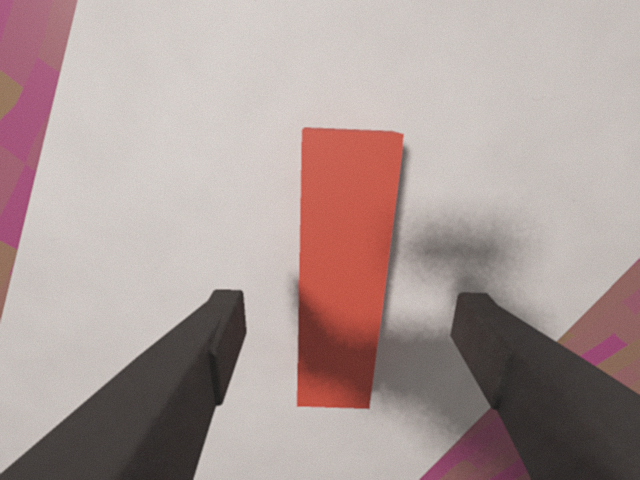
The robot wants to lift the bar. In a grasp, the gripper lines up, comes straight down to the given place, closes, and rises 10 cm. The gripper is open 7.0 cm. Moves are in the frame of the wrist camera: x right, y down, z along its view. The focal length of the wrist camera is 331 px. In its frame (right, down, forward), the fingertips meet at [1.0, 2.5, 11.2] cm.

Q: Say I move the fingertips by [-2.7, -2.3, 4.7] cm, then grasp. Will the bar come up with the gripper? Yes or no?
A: No

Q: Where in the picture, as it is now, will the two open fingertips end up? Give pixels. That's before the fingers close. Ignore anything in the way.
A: [211, 243] and [357, 245]

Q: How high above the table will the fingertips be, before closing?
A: 0.9 cm
